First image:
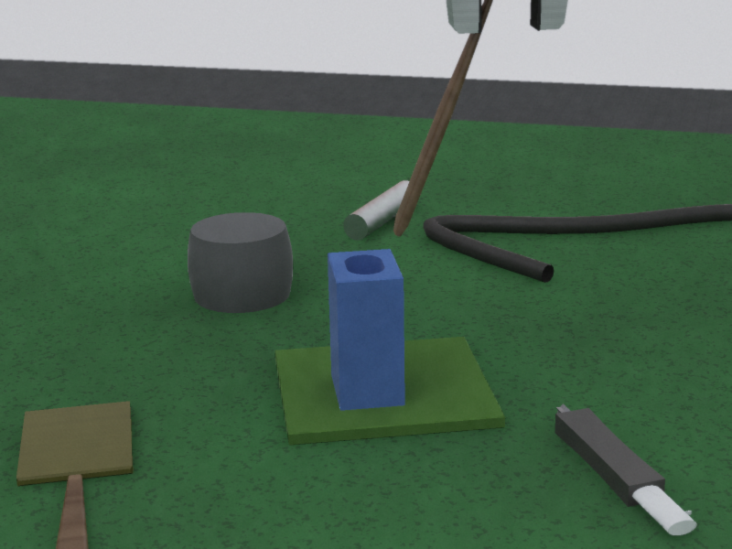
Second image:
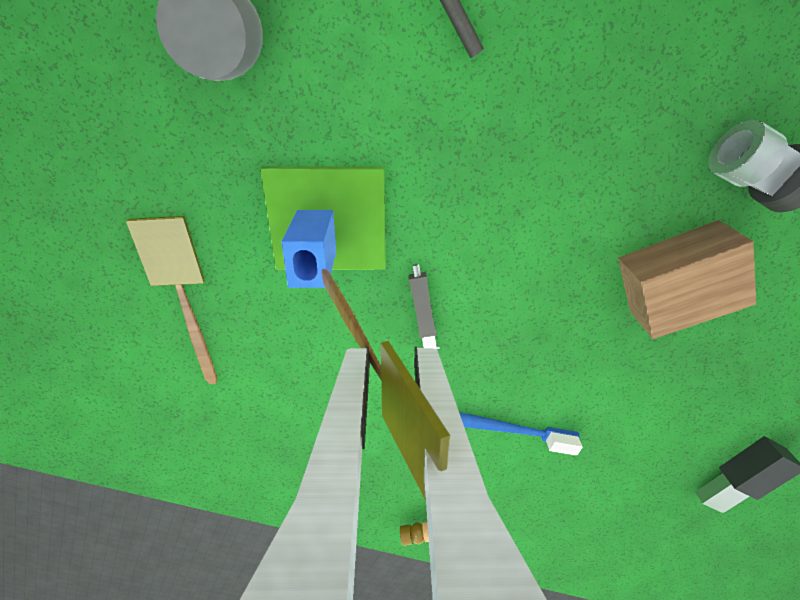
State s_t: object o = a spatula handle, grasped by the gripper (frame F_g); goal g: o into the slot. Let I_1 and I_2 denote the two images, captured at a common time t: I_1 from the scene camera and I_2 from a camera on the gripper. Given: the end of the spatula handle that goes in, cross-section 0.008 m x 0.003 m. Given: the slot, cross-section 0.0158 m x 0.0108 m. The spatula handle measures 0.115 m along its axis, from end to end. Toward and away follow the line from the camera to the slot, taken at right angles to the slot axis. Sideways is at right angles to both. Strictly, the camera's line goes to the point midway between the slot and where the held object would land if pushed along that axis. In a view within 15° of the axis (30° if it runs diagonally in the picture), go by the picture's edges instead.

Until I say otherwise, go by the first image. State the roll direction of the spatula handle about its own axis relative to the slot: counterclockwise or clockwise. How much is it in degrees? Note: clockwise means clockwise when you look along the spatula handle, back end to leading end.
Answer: 0 deg

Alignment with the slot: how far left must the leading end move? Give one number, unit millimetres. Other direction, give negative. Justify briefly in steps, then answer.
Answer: Leading end at (397, 233), slot at (364, 264)
Gap along the axis ≈ 8.5 mm
Pushed straight in, it lands at (397, 261)
Its miss has a component of 33.0 px right
Scale that way ≈ 3.52 px/mm
Offset = 33.0 / 3.52 = 9.4 mm
So: 9.4

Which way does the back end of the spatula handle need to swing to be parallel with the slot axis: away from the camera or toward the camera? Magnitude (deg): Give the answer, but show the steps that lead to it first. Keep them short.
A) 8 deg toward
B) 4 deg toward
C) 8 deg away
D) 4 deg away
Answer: If it were straight, the spatula handle would be seen about 71° from end-on
It's seen about 75° from end-on
Its back end leans 75 - 71 = 4° away from the camera, so its leading end points toward the camera
So: B

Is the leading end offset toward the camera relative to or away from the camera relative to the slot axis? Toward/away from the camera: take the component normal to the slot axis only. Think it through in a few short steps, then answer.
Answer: The first image: leading end at (397, 233), slot at (364, 264)
The second image: leading end at (323, 273), slot at (305, 265)
Let g be the gap along the axis, d the offset away from the first image's camera, and s the offset to the right in the first image
s ≈ 9.4 mm
In the first image it looks 8.5 mm out along the axis: 0.94 g + 0.35 d = 8.5
In the second image it looks 0.6 mm out along the axis: 0.49 g - 0.85 d - 0.22 s = 0.6
Solving: g = 8.4 mm, d = 1.7 mm
So: away

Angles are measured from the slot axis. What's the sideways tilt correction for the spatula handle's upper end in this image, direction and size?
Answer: Left, 21°

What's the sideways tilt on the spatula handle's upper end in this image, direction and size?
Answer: Right, 21°

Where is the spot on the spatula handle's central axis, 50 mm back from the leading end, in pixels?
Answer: (462, 67)

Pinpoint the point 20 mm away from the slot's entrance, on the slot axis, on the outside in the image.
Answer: (363, 197)

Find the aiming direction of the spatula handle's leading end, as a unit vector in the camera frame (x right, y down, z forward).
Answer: [-0.35, 0.89, 0.29]

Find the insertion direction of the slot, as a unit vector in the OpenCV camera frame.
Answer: [0.02, 0.93, 0.36]

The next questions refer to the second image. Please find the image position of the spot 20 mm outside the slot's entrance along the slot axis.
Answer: (297, 287)

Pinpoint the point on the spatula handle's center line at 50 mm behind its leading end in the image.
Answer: (359, 335)

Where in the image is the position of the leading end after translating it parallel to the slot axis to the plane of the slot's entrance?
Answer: (326, 264)
